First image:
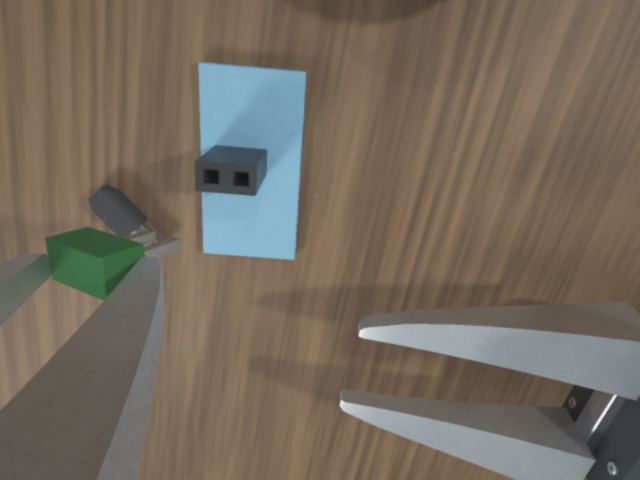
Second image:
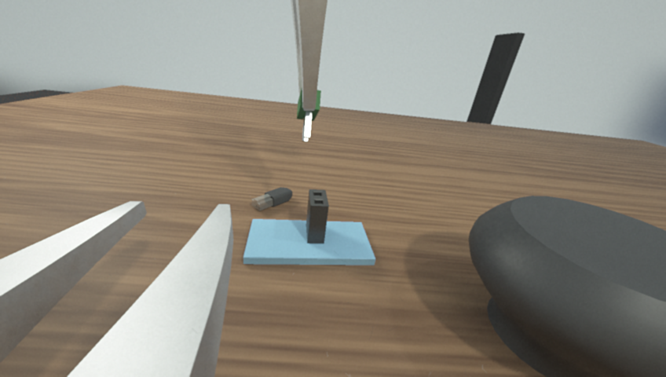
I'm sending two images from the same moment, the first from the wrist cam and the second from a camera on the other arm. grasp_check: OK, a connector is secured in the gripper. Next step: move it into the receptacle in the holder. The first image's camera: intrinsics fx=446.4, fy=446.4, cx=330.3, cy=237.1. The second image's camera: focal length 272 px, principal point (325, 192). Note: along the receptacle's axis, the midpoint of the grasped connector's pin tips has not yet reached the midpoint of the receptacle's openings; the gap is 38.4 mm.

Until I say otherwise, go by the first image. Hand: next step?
Tilt the connector's tail end 30 degrees to the right and 4 degrees toward the bottom of the picture, pivoting on its leading end. Turn it 3 degrees clockwise, as seen from its tail end. Move the connector 13.0 mm to the right and 10.3 mm toward the top of the picture. Then push it straight in.
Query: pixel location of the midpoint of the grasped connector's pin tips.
(164, 239)
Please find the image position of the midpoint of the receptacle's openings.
(225, 178)
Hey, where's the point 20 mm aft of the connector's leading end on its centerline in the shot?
(109, 257)
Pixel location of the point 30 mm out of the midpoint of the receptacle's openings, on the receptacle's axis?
(207, 201)
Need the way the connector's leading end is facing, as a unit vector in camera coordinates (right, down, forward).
[0.49, -0.27, 0.83]
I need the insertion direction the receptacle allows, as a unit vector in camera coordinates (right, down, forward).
[0.00, -0.38, 0.92]
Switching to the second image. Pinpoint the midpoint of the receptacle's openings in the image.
(318, 197)
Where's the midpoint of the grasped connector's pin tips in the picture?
(305, 139)
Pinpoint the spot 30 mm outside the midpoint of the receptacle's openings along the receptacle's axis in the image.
(322, 158)
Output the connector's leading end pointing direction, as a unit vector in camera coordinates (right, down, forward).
[-0.07, 1.00, -0.05]
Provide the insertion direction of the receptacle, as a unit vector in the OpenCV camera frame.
[-0.10, 0.89, 0.45]
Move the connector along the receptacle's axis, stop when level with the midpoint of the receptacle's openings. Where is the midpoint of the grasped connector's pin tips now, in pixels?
(302, 188)
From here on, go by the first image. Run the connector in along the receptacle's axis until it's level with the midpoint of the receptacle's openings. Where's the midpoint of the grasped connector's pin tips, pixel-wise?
(196, 203)
